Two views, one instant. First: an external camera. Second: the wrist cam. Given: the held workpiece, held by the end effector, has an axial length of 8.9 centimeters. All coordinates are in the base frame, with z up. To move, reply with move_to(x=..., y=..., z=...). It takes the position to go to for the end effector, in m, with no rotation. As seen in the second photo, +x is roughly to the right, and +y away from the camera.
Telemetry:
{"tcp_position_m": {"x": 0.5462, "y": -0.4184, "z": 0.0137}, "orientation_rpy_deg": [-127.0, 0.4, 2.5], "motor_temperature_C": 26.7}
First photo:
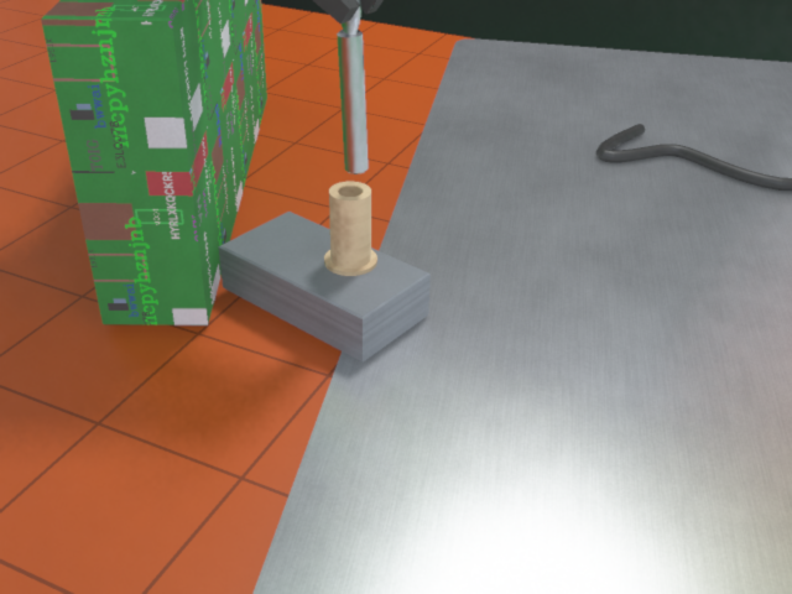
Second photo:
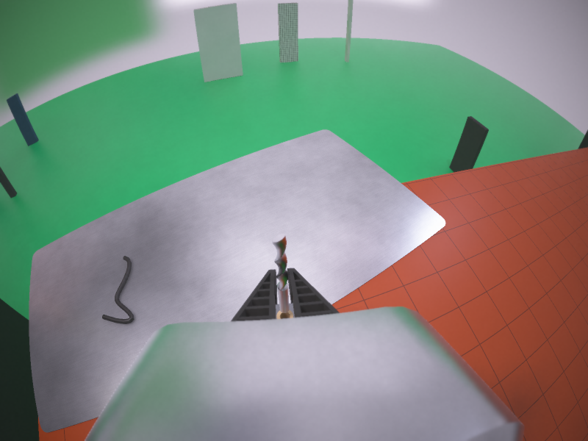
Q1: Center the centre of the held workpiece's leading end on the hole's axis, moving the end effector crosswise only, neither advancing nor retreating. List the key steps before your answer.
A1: Now at {"x": 0.5462, "y": -0.4184, "z": 0.0137}
Move by {"x": 0.0000, "y": -0.0025, "z": 0.0000}
x: 0.5462 + 0.0000 = 0.5462
y: -0.4184 - 0.0025 = -0.4209
z: 0.0137 + 0.0000 = 0.0137
Final answer: move_to(x=0.5462, y=-0.4209, z=0.0137)
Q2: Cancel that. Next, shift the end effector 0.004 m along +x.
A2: move_to(x=0.5502, y=-0.4184, z=0.0137)
